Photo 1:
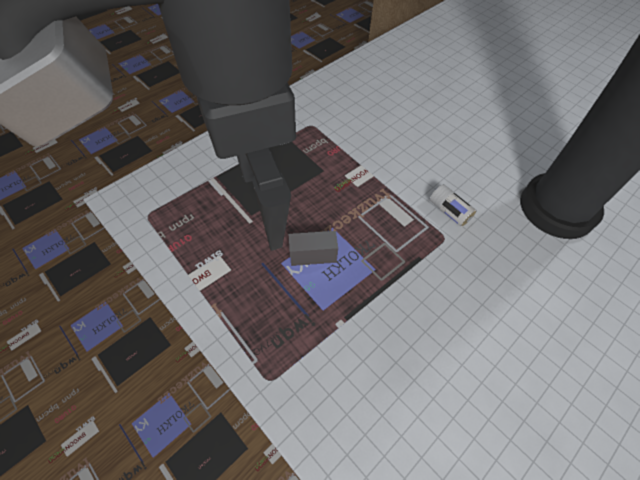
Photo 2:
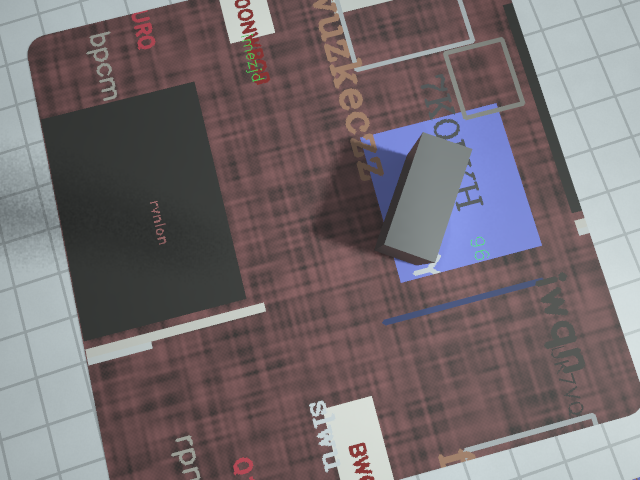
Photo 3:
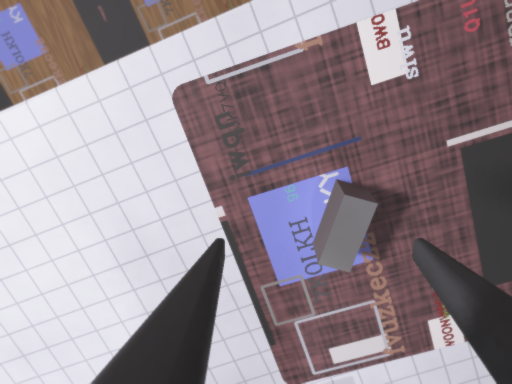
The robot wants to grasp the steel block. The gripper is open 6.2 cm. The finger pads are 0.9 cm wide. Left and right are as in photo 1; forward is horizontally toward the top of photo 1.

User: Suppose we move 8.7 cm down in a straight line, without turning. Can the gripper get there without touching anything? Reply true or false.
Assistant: true
